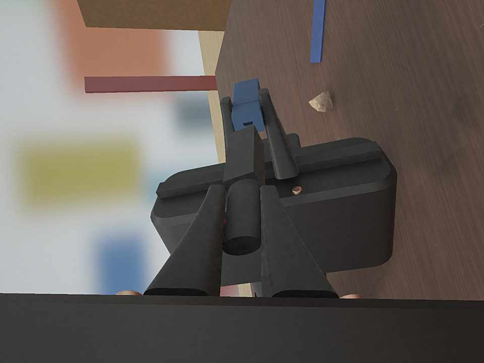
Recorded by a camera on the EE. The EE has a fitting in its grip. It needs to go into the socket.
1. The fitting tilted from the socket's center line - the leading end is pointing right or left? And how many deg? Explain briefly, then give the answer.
Leading end at (247, 128)
50 mm back along its center line: (243, 209)
If it were straight, that would be at (248, 210)
The difference has a component of 4.8 px left
At about 3.36 px/mm, that's 4.8 / 3.36 = 1.4 mm
Its back end leans asin(1.4 / 50) = 2° that way, so its leading end points right
Final answer: right, 2°
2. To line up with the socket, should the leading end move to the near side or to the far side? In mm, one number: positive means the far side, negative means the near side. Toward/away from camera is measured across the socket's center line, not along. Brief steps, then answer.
Leading end at (247, 128), socket at (248, 123)
Gap along the axis ≈ 13.9 mm
Pushed straight in, it lands at (247, 113)
Its miss has a component of 10.8 px to the near side
Scale that way ≈ 1.94 px/mm
Offset = 10.8 / 1.94 = 5.6 mm
Final answer: 5.6
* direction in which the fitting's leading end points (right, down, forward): [0.04, -0.62, 0.78]
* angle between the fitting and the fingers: 2°
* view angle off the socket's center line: 28°
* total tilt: 2°
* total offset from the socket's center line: 5.6 mm
